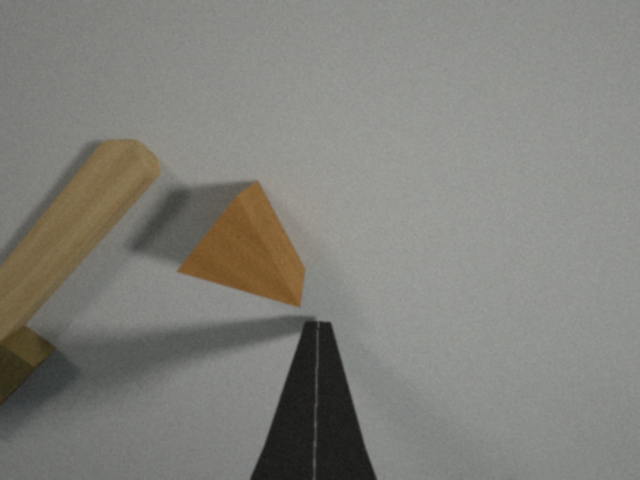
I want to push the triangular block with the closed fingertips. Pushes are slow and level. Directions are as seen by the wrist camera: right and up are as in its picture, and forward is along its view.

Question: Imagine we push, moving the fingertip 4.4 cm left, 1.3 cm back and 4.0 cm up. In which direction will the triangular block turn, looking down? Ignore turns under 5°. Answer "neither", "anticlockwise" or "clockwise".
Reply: clockwise
